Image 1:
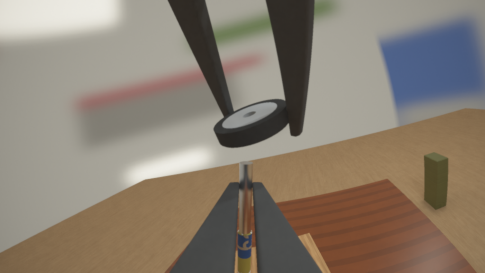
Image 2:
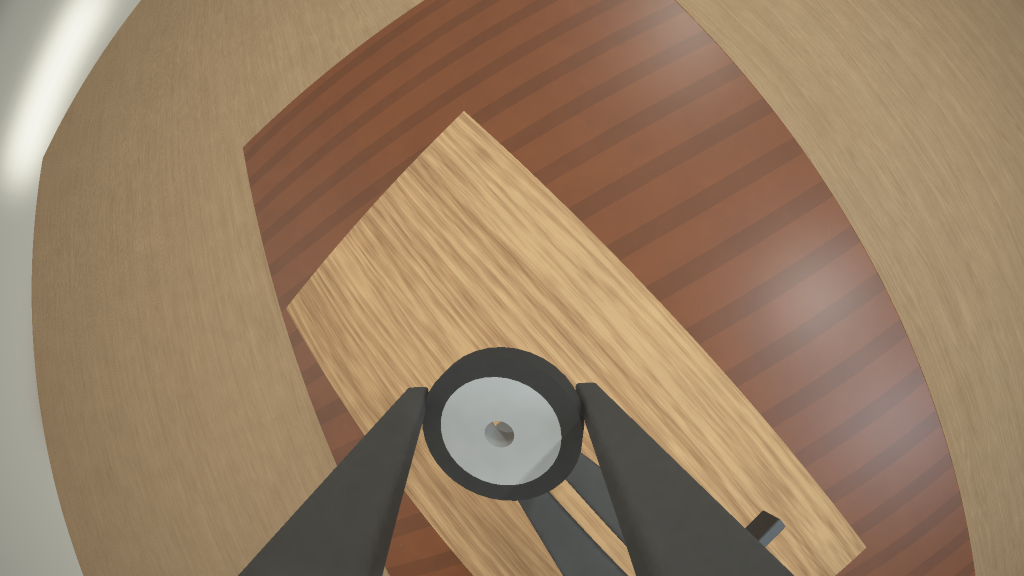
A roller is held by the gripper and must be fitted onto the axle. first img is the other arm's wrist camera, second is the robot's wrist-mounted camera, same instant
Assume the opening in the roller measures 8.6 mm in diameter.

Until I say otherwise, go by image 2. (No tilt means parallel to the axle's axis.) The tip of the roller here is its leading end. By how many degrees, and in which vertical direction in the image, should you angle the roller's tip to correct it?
25° down

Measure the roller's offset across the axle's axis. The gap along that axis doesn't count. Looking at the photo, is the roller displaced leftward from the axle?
No

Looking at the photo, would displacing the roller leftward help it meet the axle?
Yes

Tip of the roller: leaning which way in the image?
Right

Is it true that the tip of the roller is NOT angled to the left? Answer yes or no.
yes

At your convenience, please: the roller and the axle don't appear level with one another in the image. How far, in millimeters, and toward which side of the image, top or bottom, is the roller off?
Toward the top, 5.0 mm

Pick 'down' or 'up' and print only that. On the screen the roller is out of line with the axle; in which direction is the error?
up
